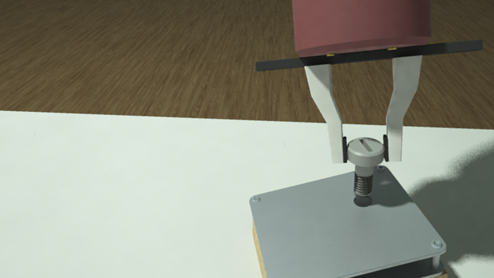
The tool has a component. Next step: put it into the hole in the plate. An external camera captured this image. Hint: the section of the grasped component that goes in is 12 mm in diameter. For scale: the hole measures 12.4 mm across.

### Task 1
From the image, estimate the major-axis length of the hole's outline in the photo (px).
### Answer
19
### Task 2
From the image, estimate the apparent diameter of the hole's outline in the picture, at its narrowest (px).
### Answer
12
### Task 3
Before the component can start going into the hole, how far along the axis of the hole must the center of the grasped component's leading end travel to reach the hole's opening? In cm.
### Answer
0.89 cm
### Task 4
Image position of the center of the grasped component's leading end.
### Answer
[362, 190]
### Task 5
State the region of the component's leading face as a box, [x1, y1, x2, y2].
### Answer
[353, 185, 371, 196]
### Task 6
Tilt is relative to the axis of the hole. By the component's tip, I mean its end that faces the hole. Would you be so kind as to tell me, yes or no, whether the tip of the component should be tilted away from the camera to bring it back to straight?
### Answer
Yes
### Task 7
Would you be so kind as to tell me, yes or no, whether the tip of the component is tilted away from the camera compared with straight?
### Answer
No
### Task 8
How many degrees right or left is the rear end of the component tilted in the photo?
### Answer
5° right.
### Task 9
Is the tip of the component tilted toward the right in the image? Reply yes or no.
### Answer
no
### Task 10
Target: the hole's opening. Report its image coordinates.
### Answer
[363, 200]
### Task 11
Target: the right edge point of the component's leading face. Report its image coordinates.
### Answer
[371, 191]
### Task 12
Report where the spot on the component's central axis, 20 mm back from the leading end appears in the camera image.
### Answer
[364, 165]
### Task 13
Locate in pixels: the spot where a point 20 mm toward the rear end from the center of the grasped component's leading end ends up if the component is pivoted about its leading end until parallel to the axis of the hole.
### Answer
[361, 167]
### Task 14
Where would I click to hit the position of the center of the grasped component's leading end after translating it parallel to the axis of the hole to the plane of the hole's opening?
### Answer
[362, 200]
